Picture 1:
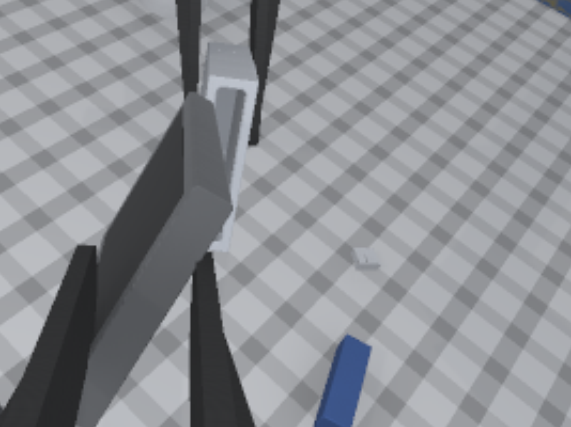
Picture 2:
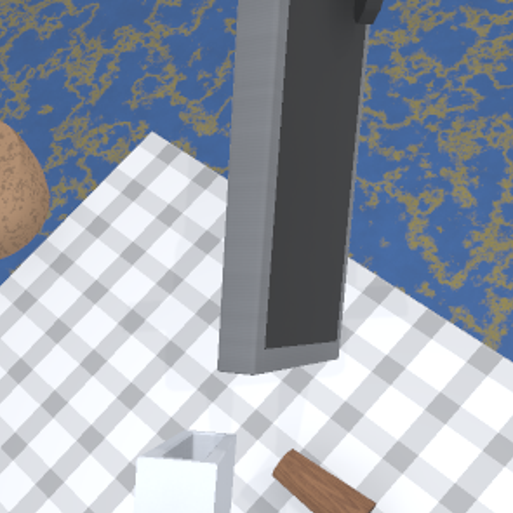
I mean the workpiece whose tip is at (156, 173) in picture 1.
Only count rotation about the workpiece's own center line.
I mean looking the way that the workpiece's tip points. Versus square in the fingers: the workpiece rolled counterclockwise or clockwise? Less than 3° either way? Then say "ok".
clockwise
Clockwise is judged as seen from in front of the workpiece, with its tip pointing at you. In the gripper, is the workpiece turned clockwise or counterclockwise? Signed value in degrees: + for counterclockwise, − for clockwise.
27
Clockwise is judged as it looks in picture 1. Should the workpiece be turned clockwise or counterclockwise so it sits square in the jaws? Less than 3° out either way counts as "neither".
counterclockwise
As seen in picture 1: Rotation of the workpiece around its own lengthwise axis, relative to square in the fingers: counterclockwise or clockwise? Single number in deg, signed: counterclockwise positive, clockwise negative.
-27
